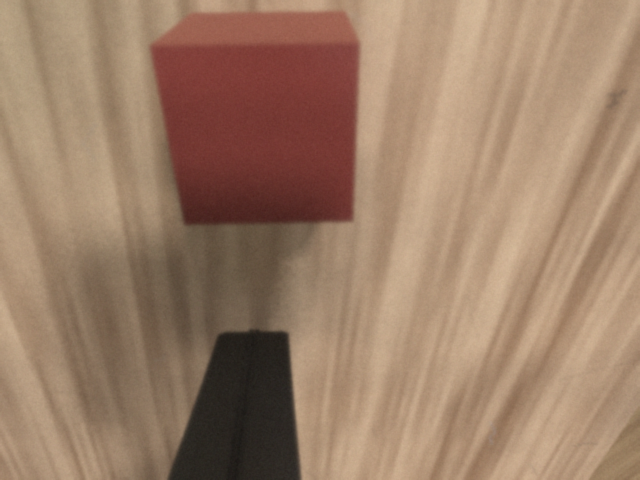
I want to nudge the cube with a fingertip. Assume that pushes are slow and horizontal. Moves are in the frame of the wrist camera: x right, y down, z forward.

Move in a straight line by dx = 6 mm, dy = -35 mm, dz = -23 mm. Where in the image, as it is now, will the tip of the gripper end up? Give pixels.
(270, 164)

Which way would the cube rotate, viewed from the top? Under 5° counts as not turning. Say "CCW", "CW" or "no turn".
no turn
